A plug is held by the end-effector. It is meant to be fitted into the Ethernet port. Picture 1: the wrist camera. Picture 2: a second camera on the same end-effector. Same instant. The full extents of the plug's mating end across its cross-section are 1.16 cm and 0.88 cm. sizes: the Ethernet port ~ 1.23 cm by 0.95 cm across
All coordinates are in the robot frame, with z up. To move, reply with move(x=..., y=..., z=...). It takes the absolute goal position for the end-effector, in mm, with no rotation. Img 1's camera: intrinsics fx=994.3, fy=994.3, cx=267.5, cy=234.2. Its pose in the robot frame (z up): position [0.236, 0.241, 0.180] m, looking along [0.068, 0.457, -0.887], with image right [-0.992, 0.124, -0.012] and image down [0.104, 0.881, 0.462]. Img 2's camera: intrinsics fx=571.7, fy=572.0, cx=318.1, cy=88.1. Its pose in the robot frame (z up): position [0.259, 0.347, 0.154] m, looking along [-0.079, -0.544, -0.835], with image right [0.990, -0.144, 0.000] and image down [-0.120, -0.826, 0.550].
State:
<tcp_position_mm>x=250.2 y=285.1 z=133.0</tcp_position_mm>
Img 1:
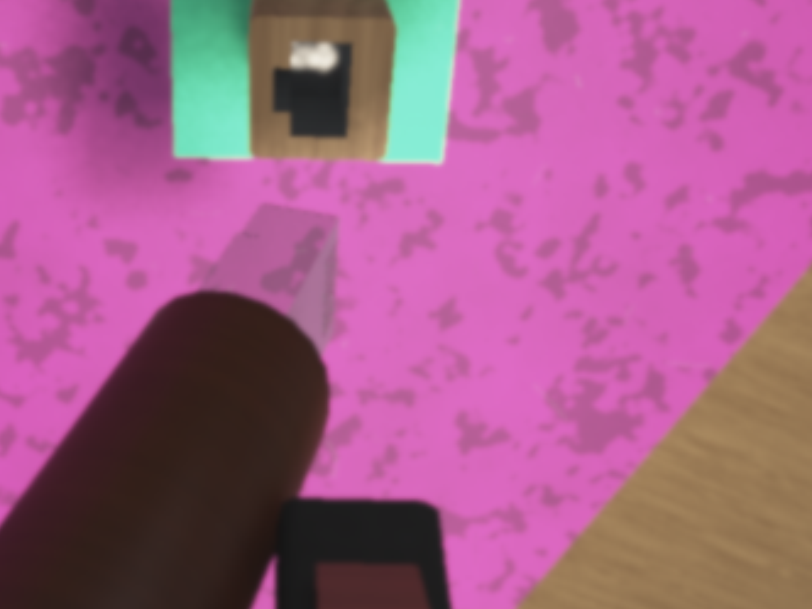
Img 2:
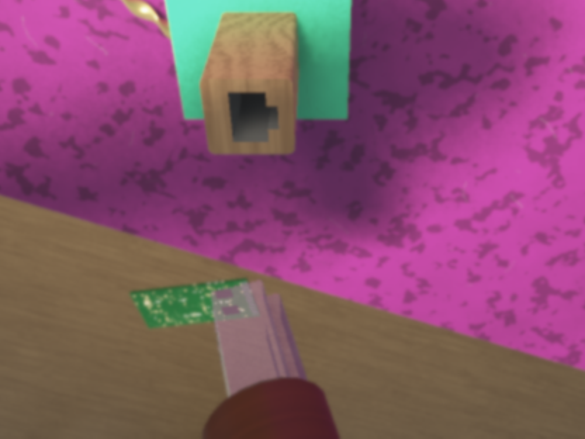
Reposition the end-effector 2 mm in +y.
move(x=250.2, y=287.1, z=133.0)
